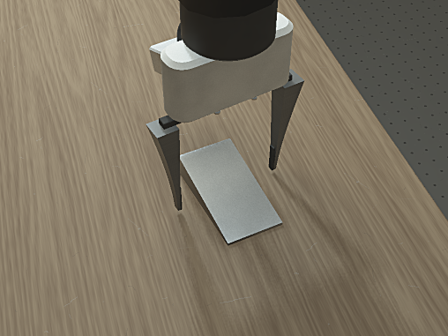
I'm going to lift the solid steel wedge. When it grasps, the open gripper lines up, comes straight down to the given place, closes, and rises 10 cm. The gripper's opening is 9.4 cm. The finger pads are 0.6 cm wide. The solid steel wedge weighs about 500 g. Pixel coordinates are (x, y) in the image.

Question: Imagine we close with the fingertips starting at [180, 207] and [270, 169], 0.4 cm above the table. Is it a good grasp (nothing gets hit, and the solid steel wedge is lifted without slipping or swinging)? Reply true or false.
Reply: true
